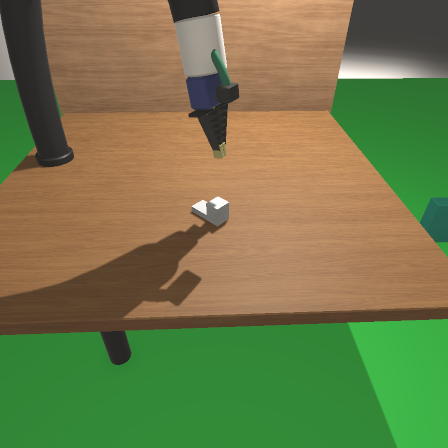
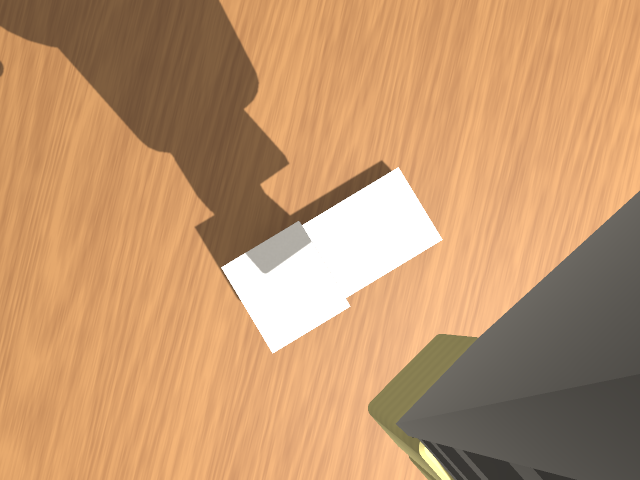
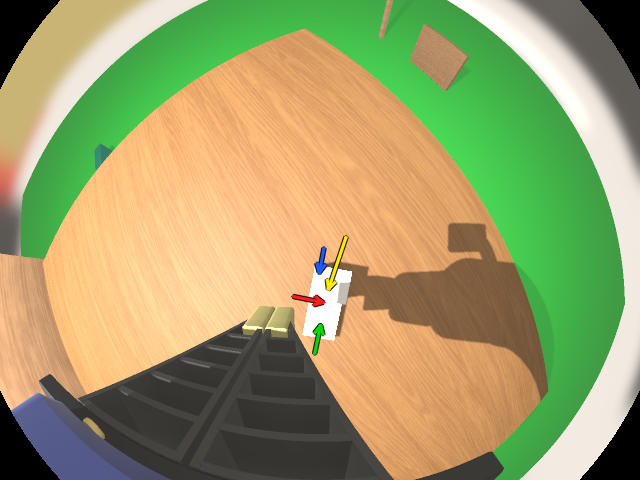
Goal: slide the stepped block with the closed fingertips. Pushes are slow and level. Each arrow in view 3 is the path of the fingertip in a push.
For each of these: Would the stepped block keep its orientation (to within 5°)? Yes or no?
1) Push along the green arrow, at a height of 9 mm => Yes
